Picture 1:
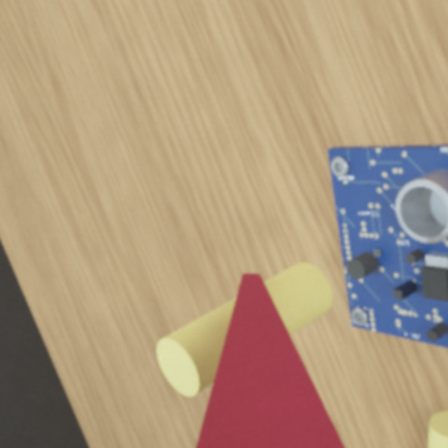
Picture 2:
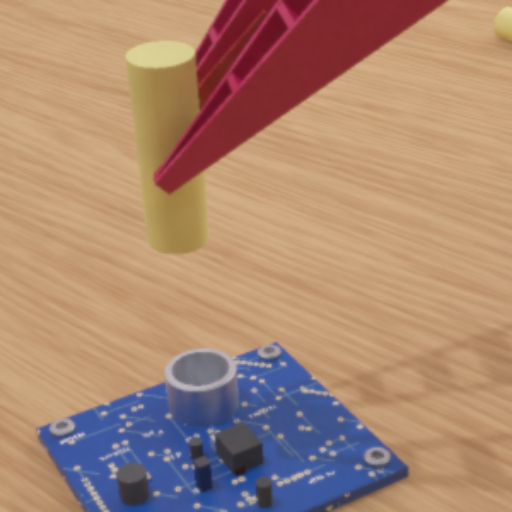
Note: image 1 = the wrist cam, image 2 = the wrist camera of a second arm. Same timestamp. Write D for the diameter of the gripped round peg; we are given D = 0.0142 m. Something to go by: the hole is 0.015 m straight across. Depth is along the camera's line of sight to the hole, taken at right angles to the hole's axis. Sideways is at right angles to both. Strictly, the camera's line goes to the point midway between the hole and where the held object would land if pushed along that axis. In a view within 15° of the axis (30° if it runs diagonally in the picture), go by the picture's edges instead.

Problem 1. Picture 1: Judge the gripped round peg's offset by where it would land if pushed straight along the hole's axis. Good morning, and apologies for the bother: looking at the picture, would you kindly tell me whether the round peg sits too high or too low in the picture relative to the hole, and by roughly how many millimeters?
Too low, by 3 mm

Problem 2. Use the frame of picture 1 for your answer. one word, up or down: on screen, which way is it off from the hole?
down

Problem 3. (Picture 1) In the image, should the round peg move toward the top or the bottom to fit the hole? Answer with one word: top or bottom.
top

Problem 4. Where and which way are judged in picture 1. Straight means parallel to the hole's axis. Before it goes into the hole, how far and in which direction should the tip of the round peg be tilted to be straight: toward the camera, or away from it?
1.7° away from the camera

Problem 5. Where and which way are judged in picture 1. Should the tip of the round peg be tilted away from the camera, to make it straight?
Yes

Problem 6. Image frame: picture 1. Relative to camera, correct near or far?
Near

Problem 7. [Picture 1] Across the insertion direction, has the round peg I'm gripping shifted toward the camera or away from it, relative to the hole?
It has shifted away from the camera.
